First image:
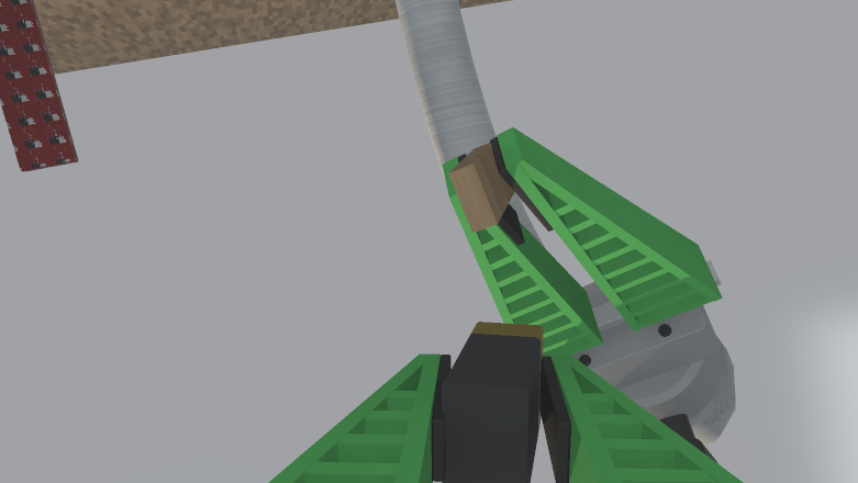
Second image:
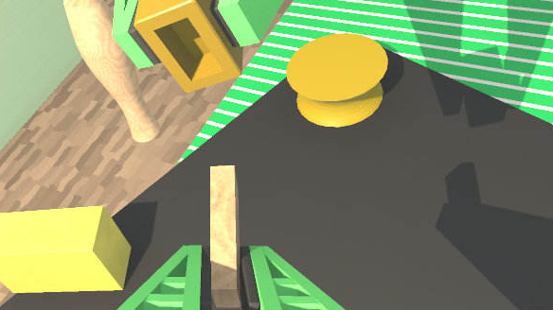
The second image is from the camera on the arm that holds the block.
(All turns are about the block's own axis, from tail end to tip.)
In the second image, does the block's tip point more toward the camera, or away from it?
away

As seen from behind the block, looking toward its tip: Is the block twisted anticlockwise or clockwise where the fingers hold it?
anticlockwise
